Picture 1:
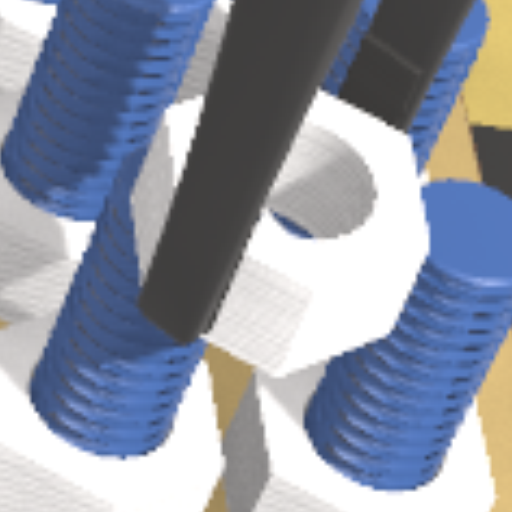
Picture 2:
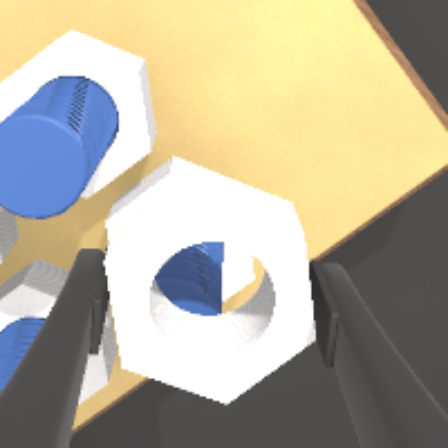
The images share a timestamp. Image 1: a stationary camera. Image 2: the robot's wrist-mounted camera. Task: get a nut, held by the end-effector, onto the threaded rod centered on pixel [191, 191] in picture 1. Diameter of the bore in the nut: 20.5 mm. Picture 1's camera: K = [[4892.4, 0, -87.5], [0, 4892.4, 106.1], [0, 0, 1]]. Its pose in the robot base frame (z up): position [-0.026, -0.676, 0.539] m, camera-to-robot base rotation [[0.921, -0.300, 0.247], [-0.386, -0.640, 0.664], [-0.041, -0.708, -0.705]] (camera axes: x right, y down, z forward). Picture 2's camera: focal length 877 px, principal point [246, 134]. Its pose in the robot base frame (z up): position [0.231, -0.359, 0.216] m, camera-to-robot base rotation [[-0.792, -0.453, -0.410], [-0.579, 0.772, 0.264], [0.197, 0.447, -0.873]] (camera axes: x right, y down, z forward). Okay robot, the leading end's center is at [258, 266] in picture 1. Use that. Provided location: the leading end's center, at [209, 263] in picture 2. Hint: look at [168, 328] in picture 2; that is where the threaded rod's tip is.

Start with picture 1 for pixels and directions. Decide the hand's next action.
Tilt the nut's tail end 3 degrees away from the camera, pivoting on its leading end. Move the nut 11.6 mm left and 10.7 mm away from the camera. Then slide it straight on.

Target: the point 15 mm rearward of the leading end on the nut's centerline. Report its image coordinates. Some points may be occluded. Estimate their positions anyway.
[292, 188]

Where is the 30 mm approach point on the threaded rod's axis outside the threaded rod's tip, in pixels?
[263, 25]

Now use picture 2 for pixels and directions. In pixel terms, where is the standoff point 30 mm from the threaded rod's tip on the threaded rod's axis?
[155, 414]

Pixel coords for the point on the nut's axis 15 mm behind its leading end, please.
[211, 296]

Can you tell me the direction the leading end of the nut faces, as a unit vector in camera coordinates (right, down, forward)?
[-0.07, -0.22, 0.97]

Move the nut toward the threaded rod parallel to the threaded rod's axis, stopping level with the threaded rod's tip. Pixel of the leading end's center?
[209, 258]

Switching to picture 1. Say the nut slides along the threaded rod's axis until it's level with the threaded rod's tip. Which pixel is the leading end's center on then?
[253, 279]

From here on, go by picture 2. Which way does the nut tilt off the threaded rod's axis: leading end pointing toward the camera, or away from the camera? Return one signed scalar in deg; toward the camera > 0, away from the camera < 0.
0
